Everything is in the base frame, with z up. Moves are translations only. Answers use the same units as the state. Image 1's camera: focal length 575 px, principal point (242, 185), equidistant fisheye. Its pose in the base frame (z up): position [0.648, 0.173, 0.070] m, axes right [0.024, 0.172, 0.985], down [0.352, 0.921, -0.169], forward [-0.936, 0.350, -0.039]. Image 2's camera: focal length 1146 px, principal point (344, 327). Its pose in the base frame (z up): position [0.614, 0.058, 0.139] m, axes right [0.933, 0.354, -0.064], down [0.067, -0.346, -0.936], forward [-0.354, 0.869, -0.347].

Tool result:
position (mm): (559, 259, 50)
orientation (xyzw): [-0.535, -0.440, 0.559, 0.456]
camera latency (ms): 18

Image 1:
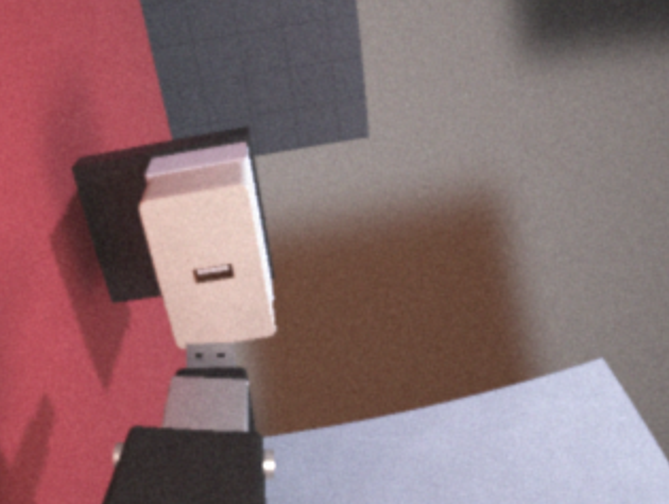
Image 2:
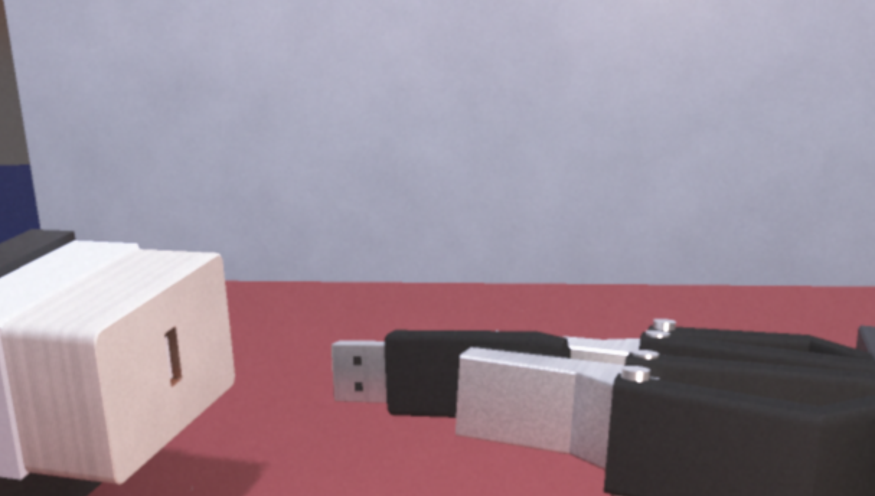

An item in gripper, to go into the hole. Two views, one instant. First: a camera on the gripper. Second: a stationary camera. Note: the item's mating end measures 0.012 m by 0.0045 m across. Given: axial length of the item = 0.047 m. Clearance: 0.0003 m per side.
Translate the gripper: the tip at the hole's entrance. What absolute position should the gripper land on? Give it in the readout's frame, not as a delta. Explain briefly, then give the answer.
Now at (559, 259, 50)
Move by (-38, -1, 1)
x: 559 - 38 = 521
y: 259 - 1 = 258
z: 50 + 1 = 51
So: (521, 258, 51)
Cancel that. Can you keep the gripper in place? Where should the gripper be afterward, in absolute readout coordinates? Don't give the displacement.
(559, 259, 50)
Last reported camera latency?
18 ms
